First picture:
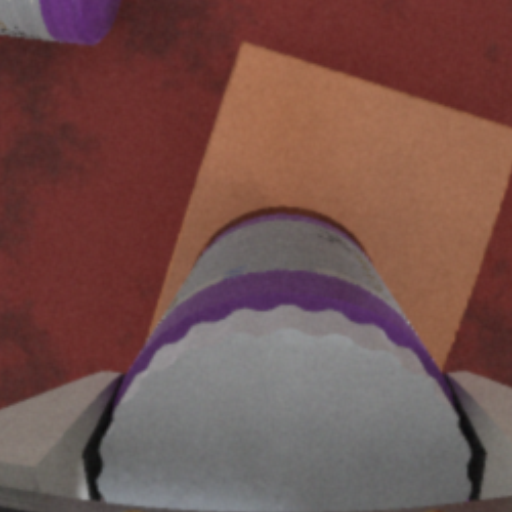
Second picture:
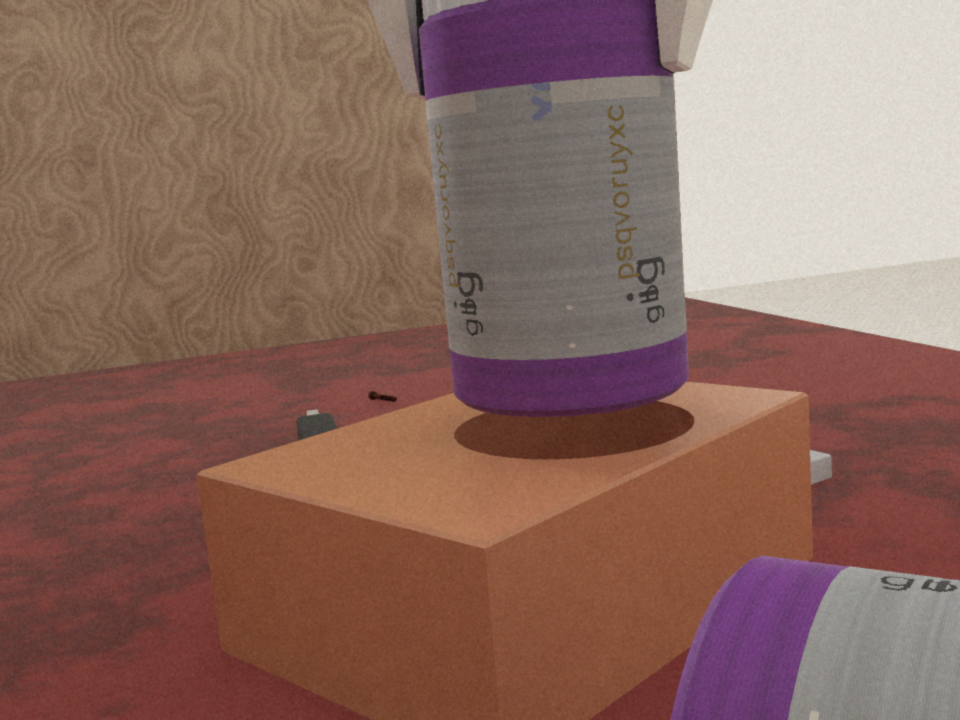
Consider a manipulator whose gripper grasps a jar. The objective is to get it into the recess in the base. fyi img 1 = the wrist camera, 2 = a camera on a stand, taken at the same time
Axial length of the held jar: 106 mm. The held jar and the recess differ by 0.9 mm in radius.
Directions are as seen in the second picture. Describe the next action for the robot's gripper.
It's lined up and straight, so push it straight in.

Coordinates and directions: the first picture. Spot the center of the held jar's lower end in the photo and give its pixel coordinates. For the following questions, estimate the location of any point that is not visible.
[283, 308]

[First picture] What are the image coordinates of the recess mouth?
[283, 300]

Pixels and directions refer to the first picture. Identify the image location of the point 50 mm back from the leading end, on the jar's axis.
[283, 368]

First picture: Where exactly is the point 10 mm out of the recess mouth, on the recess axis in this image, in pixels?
[283, 309]

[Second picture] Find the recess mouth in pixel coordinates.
[572, 424]

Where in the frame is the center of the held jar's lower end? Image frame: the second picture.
[570, 389]

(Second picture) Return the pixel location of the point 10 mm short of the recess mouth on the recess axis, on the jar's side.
[570, 387]

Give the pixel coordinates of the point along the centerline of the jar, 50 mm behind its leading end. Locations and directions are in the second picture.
[555, 194]

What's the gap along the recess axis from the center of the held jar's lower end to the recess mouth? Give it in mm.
10 mm

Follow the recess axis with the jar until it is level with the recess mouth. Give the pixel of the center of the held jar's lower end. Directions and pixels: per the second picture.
[572, 424]

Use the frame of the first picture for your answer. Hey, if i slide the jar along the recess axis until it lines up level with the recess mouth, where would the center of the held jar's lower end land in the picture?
[283, 300]
